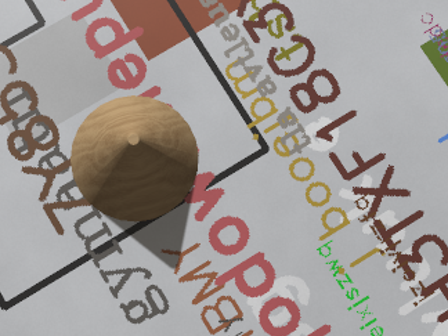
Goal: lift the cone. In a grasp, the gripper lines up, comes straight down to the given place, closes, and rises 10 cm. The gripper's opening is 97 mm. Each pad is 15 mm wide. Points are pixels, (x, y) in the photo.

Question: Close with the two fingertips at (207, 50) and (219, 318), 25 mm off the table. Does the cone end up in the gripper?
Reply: No.
